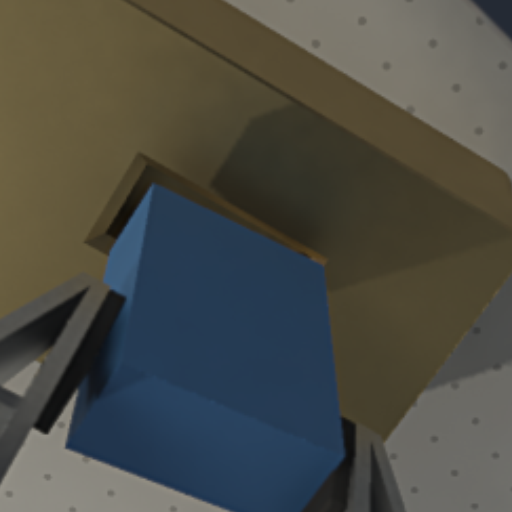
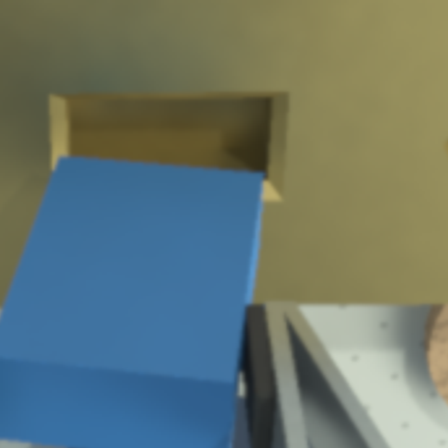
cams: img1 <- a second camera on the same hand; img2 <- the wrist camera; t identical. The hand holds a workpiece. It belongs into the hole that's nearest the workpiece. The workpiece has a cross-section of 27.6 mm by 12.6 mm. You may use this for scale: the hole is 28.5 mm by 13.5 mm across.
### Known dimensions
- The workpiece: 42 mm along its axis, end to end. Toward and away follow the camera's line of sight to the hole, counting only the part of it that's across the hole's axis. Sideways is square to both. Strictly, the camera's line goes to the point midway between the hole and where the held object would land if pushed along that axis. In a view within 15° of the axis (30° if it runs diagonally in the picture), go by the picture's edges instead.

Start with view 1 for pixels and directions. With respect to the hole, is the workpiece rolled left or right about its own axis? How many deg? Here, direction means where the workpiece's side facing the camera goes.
right, 1°

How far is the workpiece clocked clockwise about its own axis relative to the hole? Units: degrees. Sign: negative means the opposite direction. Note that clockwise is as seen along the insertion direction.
1

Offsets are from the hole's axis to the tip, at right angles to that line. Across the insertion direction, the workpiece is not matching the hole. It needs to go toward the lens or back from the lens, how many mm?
Back from the lens, 3.7 mm.

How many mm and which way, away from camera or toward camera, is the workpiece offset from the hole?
3.7 mm toward the camera.

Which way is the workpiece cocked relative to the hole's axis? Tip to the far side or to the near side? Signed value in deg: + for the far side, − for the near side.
-1

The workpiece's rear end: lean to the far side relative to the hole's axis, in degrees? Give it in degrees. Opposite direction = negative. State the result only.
1

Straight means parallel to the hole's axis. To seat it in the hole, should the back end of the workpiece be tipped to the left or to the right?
left

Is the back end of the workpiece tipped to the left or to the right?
right
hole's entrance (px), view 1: (206, 250)
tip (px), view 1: (218, 258)
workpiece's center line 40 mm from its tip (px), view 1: (208, 443)
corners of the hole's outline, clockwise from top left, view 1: (144, 168), (310, 262), (265, 328), (101, 238)
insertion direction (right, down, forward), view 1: [-0.01, -0.33, 0.94]
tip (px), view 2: (159, 203)
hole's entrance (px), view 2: (168, 148)
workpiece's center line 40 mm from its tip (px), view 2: (110, 402)
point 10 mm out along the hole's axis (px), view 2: (171, 188)
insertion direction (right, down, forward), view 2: [0.00, -0.58, 0.82]
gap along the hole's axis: 7.7 mm
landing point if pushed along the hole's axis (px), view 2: (158, 172)
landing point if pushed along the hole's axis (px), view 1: (227, 235)

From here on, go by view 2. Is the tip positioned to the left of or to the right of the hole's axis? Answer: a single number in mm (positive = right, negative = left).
-1.6

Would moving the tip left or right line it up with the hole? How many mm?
right, 1.6 mm
